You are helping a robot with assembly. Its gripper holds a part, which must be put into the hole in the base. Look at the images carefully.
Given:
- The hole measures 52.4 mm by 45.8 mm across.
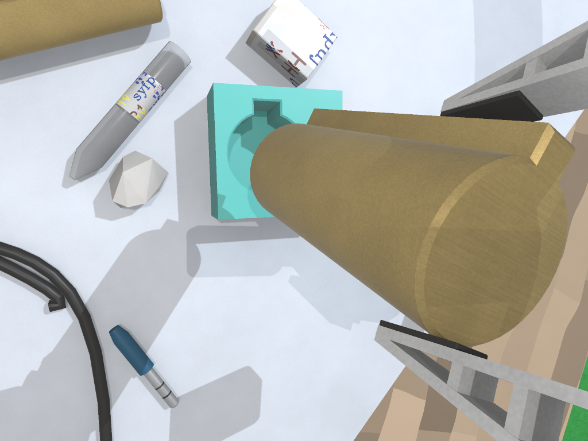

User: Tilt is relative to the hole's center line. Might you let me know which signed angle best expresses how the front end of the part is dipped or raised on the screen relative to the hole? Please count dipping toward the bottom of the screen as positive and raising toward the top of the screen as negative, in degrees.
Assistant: -12°

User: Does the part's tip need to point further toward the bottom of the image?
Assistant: Yes

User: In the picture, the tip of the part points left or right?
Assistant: left

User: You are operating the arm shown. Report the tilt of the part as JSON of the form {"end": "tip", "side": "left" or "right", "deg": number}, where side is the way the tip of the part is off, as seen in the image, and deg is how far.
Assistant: {"end": "tip", "side": "left", "deg": 5}

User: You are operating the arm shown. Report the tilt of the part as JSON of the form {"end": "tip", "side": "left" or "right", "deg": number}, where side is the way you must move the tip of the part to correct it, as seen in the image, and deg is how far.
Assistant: {"end": "tip", "side": "right", "deg": 5}

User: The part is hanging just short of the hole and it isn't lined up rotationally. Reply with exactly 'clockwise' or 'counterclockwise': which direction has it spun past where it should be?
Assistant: clockwise

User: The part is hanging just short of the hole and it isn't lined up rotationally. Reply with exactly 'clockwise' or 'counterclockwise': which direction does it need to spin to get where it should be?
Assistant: counterclockwise

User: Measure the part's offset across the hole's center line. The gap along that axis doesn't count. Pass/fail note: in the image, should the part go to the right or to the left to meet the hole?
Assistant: To the right

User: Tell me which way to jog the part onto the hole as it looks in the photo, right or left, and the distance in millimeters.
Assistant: Right, 3 millimeters

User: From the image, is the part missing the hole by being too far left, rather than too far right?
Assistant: Yes

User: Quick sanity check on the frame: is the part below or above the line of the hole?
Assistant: Below

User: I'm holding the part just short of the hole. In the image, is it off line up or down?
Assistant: down
